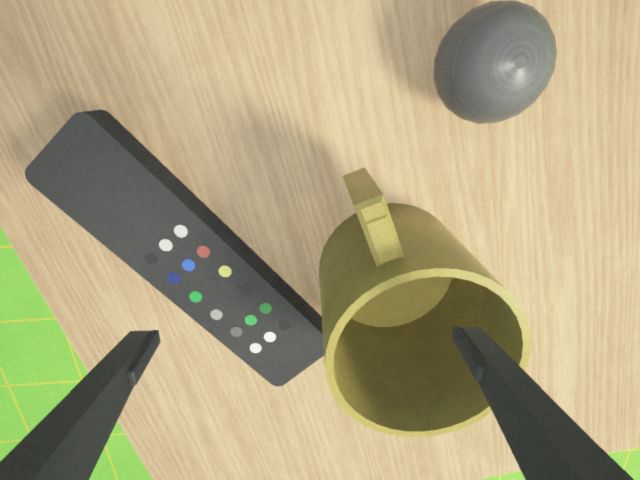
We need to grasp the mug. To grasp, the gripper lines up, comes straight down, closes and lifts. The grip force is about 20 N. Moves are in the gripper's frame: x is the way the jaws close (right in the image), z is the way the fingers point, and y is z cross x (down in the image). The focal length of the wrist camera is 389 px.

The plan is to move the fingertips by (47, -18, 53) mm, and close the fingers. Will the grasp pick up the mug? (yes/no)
yes

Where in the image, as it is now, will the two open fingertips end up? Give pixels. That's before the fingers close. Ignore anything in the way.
(298, 232) and (518, 231)

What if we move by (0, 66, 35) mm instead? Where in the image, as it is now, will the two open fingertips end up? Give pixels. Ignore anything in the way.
(204, 404) and (410, 400)

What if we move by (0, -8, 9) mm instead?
(164, 302) and (446, 299)

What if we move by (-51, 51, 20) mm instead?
(75, 407) and (308, 403)

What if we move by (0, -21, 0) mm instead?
(151, 283) and (460, 280)
